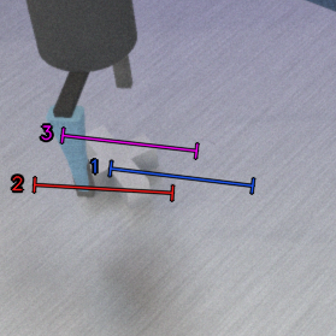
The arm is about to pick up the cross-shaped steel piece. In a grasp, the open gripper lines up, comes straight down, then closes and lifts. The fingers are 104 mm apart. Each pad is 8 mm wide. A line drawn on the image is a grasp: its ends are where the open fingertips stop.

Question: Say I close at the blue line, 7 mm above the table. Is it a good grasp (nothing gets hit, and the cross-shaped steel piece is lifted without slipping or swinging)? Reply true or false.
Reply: false
